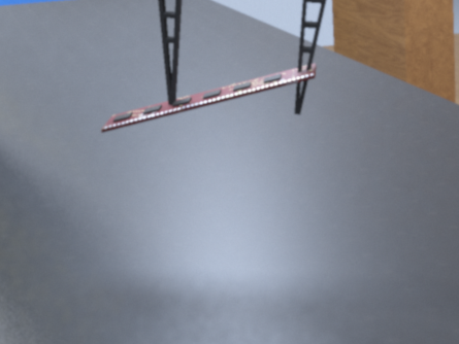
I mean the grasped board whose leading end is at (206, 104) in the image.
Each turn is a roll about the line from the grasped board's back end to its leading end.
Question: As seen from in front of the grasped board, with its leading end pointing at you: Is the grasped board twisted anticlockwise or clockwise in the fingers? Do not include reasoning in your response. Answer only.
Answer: Anticlockwise
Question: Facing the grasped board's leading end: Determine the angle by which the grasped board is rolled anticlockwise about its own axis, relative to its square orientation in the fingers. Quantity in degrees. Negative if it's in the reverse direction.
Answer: 19
